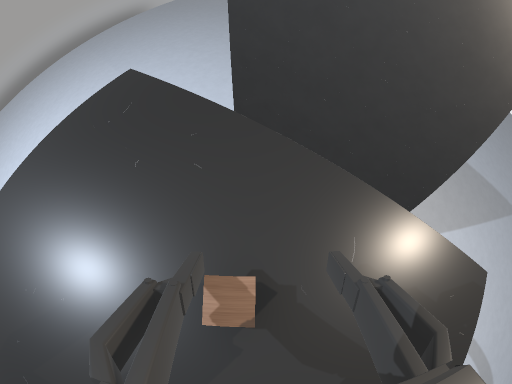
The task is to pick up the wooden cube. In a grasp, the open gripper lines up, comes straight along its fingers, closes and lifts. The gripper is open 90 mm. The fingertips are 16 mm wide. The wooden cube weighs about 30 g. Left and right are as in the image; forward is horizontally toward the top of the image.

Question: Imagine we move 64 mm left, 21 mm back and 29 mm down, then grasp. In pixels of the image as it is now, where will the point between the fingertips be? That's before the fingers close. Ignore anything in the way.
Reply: (186, 292)

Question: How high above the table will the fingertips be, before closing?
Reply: 11 mm

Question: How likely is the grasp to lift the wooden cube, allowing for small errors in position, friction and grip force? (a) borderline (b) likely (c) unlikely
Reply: c

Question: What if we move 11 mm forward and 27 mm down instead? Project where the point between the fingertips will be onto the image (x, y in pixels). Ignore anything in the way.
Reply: (264, 256)

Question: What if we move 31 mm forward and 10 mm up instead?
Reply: (266, 218)

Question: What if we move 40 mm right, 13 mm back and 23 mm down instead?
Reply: (313, 282)
